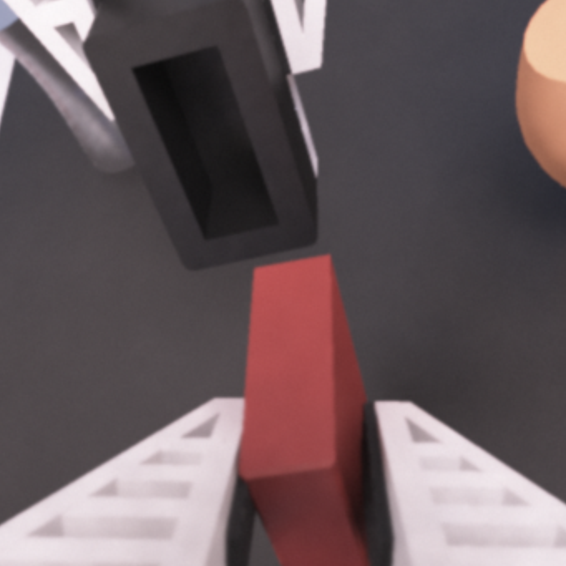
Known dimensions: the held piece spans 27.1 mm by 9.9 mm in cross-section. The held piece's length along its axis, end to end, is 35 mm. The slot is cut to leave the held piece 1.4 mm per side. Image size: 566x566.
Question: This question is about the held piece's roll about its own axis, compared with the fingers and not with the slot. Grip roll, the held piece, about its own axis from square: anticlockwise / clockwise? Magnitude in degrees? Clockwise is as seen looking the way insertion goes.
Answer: 13° anticlockwise
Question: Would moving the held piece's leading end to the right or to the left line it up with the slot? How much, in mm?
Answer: 16.8 mm left
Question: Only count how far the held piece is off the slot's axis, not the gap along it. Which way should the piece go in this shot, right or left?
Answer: It should go left.
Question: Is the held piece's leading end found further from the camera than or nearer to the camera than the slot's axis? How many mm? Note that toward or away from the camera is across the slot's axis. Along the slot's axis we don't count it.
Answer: 11.5 mm further
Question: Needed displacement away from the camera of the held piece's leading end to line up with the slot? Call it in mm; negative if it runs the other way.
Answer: -11.5
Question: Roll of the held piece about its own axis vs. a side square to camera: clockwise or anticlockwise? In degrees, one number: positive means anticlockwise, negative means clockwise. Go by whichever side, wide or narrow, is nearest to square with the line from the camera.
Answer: 12
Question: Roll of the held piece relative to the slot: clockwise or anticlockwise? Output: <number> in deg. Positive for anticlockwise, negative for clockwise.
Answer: -2
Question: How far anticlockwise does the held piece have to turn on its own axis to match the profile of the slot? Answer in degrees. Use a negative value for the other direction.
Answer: 2
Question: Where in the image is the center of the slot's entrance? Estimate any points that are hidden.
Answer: (210, 152)
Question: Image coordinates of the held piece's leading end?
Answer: (314, 336)
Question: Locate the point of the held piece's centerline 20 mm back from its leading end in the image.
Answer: (315, 445)
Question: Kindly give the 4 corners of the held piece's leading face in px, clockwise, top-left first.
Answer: (259, 268), (326, 256), (362, 394), (304, 403)
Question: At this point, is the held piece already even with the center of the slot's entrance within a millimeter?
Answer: No
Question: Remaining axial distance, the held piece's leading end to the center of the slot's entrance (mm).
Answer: 26.5 mm
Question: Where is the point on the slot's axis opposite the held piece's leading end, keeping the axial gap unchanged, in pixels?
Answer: (193, 259)
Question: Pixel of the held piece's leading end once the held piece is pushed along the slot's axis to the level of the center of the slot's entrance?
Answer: (314, 225)
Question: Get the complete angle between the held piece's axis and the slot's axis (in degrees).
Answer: 0
